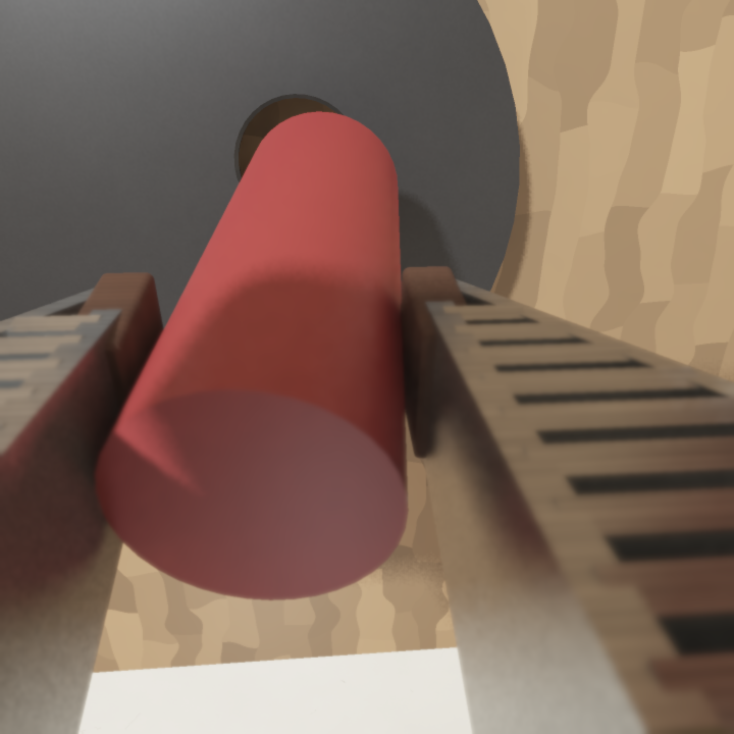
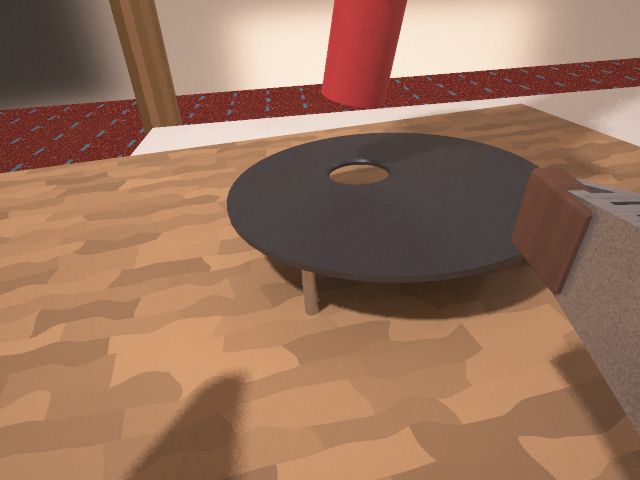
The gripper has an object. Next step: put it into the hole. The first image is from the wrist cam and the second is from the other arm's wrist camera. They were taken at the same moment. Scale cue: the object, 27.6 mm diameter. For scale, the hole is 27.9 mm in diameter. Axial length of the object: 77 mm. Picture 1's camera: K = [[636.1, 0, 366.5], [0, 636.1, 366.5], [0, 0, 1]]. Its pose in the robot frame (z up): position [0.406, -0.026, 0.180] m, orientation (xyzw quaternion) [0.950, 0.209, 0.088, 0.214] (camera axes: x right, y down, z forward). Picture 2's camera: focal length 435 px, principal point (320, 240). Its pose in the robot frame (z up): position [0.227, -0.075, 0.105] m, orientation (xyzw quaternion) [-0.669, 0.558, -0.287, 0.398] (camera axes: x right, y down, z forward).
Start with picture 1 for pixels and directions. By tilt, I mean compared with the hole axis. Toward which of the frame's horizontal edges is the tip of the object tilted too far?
Toward the top edge

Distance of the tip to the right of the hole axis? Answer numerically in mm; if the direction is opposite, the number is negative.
+5

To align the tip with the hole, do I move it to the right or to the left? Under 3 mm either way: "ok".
Left

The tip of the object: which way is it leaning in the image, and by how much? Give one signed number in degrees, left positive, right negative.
-6°

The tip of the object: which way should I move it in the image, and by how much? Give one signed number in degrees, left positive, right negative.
6°

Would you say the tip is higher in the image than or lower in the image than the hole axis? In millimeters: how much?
0 mm
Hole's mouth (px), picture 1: (299, 163)
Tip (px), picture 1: (323, 188)
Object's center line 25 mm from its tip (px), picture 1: (310, 249)
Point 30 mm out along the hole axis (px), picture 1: (296, 188)
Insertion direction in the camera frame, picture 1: [-0.08, -0.44, 0.89]
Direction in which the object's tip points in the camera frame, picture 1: [0.03, -0.60, 0.80]
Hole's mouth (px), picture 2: (358, 171)
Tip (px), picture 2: (353, 96)
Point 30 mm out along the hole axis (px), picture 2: (357, 105)
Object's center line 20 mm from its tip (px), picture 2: (362, 47)
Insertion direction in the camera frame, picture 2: [0.06, 0.85, 0.52]
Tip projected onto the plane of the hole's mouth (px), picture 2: (354, 167)
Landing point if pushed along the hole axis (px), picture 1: (321, 161)

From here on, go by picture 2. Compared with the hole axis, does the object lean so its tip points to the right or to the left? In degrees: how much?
12 degrees left

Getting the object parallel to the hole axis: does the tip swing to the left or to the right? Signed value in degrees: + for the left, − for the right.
-12
